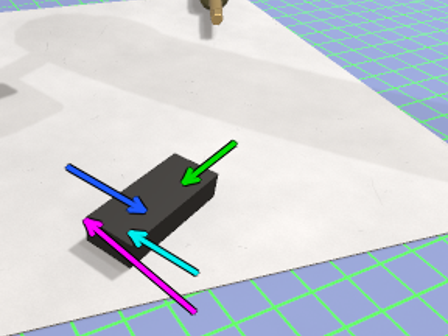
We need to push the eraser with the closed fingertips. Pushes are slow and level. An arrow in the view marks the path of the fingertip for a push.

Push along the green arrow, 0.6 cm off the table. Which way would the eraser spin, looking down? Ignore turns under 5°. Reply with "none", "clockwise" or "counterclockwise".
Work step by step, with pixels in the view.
The push goes from (233, 143) to (184, 182).
In the view, it goes mostly left.
The center of mass is at (154, 206).
The push's line passes through the center of mass.
Pushing left, through the center of mass, slides it with almost no turn.
Answer: none
